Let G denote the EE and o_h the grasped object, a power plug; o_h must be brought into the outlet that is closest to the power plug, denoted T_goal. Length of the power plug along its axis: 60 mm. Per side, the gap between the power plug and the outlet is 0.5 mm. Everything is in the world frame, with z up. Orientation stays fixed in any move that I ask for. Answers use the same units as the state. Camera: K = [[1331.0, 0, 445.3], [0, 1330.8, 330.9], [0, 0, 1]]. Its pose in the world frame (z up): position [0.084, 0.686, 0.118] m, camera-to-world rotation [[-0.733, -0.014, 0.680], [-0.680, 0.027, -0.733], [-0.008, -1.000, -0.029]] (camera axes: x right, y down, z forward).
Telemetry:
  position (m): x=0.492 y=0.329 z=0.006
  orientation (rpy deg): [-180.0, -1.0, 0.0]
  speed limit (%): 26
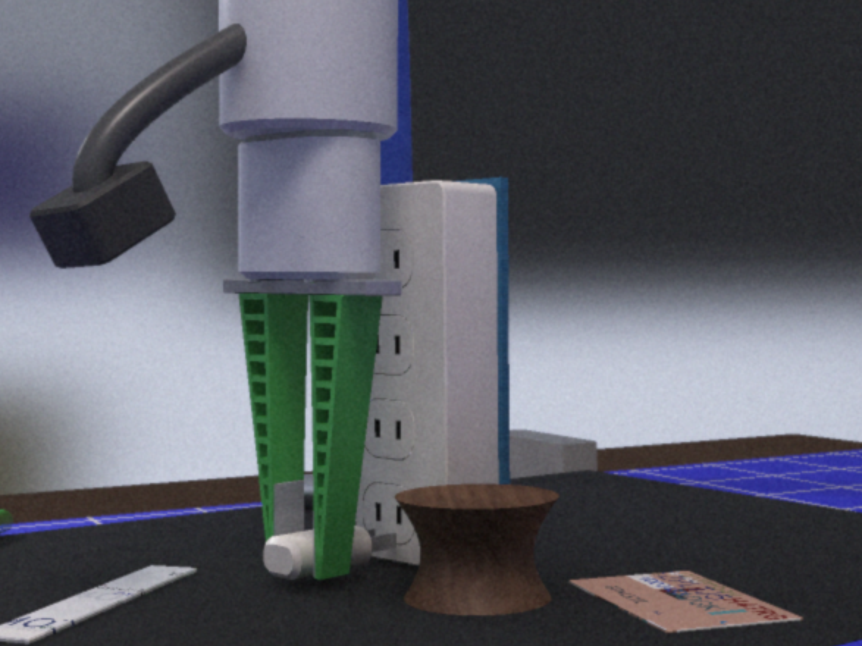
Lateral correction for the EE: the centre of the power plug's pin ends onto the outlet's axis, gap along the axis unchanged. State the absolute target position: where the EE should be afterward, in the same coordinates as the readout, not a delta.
x=0.491 y=0.329 z=0.017

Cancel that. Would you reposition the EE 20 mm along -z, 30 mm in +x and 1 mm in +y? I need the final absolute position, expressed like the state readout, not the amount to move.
x=0.522 y=0.330 z=-0.014
